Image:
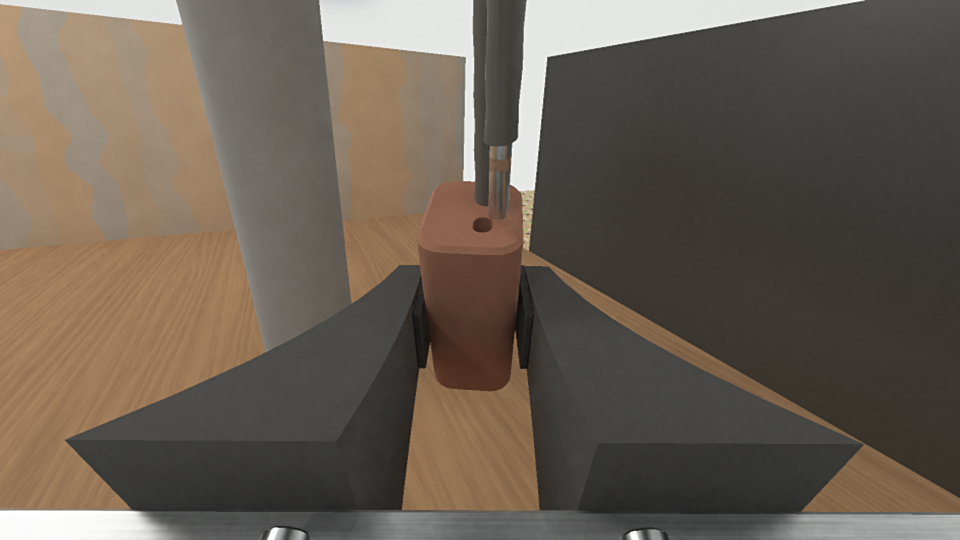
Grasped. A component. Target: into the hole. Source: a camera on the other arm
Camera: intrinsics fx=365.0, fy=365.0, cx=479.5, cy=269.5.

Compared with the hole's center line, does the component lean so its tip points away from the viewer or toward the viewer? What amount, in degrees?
4 degrees toward
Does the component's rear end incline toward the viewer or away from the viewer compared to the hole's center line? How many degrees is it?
4 degrees away
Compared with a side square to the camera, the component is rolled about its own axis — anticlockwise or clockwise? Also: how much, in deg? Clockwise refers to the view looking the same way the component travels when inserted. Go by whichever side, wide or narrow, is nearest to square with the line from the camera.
15 degrees clockwise
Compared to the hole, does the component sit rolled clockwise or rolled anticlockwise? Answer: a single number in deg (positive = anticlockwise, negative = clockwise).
-14
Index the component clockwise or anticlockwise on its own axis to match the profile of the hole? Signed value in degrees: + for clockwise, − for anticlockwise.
-14
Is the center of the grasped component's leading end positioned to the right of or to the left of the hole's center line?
right
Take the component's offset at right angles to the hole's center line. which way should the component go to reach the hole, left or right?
left
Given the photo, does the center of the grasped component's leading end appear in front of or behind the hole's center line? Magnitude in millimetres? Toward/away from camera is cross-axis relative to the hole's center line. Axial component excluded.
0 mm
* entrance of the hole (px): [482, 224]
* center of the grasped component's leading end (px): [498, 214]
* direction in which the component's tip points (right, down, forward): [-0.01, 0.81, 0.58]
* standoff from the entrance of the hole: 3 mm
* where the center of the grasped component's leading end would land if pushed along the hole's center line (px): [498, 226]
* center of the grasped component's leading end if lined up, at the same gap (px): [482, 212]
